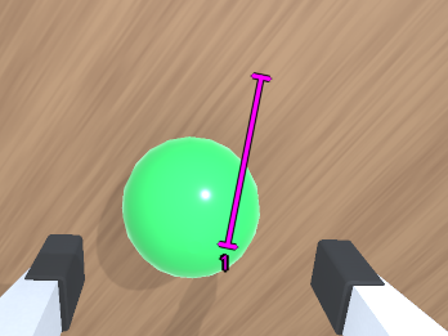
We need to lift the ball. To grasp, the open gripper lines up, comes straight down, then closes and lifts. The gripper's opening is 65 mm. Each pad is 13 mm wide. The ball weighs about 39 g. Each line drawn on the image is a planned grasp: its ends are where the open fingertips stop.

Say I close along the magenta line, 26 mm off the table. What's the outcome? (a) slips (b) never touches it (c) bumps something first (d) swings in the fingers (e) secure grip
c
